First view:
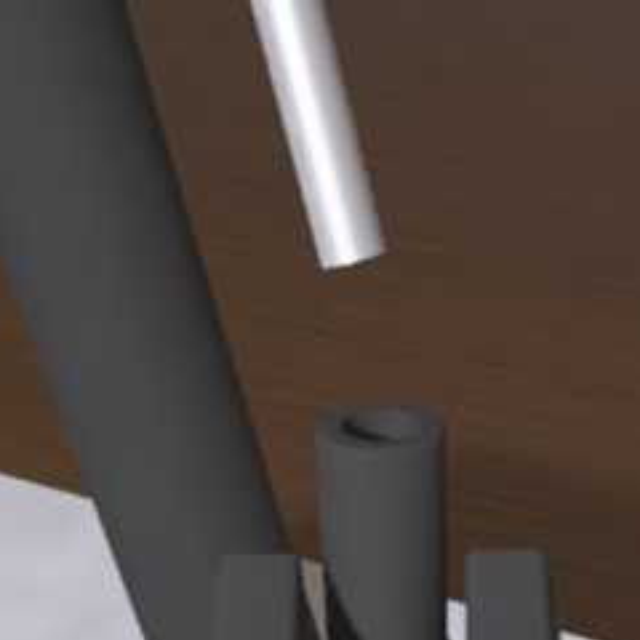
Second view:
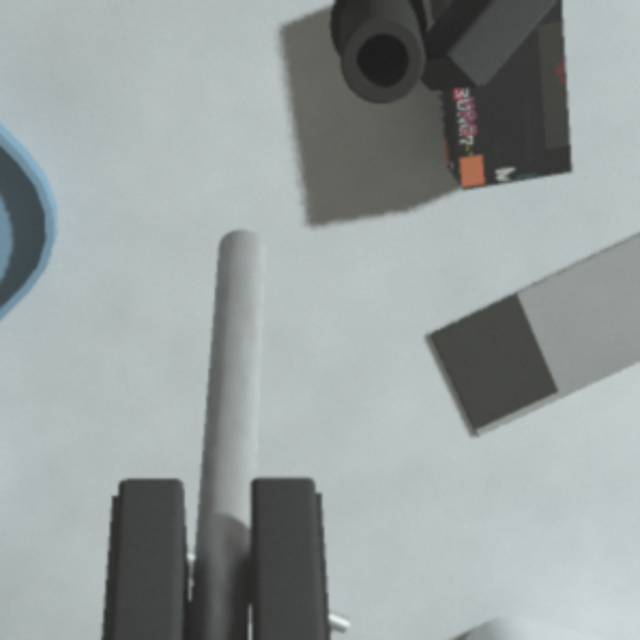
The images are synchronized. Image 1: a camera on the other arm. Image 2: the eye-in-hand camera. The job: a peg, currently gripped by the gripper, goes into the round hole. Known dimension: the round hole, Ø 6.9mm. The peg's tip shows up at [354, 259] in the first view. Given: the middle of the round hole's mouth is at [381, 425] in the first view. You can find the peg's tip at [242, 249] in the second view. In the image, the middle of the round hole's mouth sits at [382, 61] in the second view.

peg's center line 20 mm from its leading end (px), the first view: [299, 49]
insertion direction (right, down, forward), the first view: [0.02, 0.86, 0.51]
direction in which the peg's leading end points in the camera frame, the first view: [0.25, 0.92, 0.29]
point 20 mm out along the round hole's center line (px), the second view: [386, 98]
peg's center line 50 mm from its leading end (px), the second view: [225, 526]
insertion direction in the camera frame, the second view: [0.03, -0.52, 0.86]
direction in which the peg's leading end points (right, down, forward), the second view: [0.02, -0.77, 0.64]
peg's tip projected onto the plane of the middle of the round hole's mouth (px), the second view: [244, 236]
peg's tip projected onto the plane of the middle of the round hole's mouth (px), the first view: [356, 309]
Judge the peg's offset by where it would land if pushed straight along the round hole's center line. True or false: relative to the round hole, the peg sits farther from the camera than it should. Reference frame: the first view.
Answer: True
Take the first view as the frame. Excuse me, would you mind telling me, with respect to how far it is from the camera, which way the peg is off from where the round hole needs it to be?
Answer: Too far from the camera
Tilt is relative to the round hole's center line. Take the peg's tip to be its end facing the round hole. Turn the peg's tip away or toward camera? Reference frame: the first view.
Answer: away
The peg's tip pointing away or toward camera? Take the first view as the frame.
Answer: toward
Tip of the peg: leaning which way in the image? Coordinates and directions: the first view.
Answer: Right
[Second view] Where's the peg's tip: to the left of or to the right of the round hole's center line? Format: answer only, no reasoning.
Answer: left
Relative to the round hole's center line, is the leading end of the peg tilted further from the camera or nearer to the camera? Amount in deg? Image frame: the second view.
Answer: nearer, 19°
